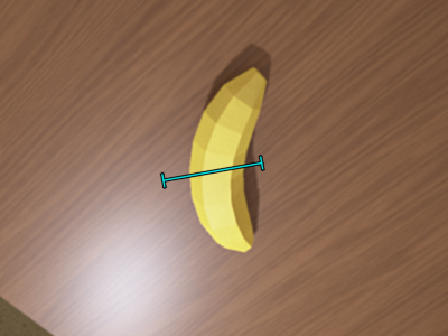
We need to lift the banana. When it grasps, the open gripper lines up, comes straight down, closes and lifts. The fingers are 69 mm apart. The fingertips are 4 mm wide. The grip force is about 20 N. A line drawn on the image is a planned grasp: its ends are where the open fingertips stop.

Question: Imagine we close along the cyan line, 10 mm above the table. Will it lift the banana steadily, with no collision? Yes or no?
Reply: Yes
